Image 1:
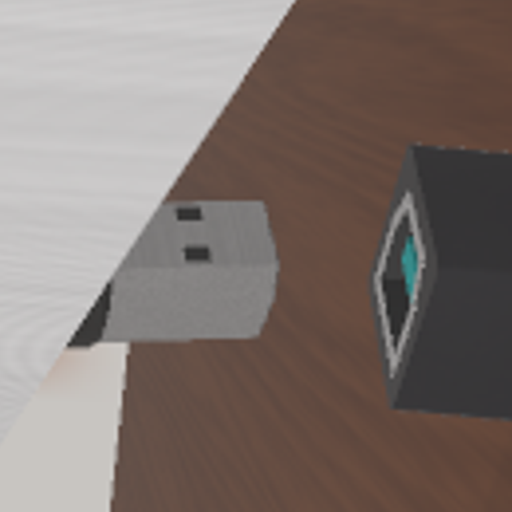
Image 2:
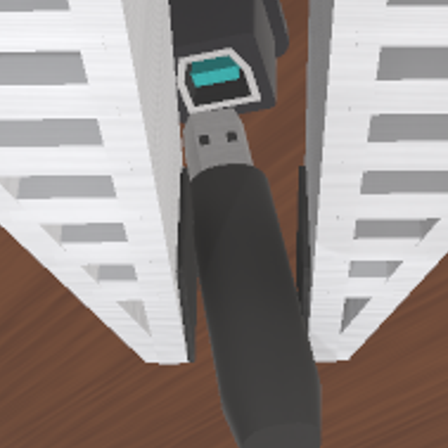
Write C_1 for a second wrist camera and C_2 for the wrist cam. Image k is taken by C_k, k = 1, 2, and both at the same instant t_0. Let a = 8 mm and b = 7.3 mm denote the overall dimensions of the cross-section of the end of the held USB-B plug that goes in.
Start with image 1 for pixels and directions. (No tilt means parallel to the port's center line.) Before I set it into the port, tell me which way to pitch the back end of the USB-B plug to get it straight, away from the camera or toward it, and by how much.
Away from the camera by 8°

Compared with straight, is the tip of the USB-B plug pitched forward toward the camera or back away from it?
The tip is pitched back away from the camera.

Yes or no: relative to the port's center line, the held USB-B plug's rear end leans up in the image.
no

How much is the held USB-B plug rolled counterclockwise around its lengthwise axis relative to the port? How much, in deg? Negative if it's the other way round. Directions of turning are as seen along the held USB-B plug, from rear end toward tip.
-14

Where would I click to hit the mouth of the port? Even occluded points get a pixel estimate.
(400, 275)

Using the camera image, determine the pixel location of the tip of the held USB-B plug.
(261, 262)

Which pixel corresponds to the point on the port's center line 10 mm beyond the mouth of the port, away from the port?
(259, 262)

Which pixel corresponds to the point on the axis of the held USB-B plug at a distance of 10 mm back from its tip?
(123, 266)

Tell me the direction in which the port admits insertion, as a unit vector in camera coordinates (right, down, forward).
[1.00, 0.09, -0.03]

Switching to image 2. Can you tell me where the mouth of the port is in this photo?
(215, 80)

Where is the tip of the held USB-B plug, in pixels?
(212, 130)

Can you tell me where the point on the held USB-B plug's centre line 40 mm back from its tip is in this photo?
(266, 376)

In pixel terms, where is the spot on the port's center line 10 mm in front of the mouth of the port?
(213, 131)

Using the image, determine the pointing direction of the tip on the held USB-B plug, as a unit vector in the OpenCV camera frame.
[-0.18, -0.75, 0.63]

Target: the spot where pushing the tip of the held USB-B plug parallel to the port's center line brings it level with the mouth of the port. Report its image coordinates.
(215, 80)

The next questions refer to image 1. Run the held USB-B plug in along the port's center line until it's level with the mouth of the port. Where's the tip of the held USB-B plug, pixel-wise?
(400, 275)
